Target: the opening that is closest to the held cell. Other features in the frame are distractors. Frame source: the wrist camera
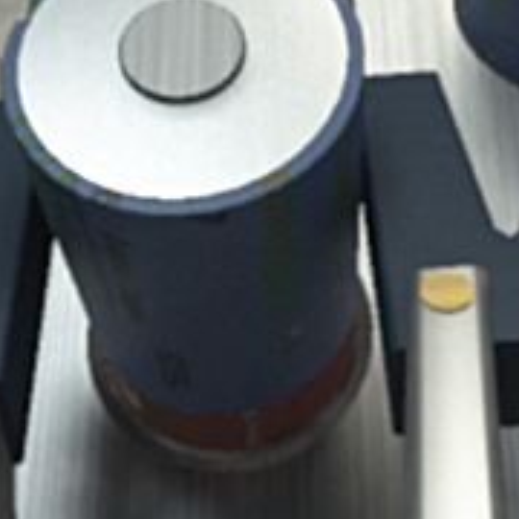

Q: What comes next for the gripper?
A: It's lined up and straight, so push it straight in.
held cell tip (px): (230, 328)
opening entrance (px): (230, 329)
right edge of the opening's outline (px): (355, 305)
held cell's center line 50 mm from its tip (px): (194, 120)
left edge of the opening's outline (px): (102, 353)
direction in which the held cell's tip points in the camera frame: [0.02, 0.55, 0.83]
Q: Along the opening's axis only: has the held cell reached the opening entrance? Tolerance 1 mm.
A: yes
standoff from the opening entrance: 0.2 mm
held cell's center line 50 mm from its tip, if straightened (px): (194, 120)
